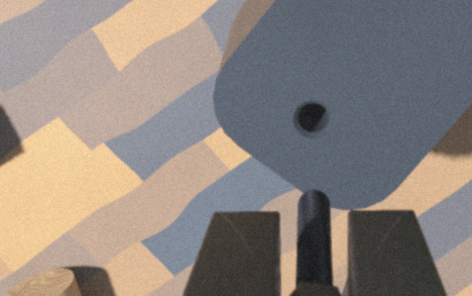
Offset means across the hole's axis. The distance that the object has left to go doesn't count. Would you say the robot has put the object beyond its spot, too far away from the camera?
No

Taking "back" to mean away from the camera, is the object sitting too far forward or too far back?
too far forward

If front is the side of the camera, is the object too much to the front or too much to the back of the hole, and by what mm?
Too much to the front, 4 mm.
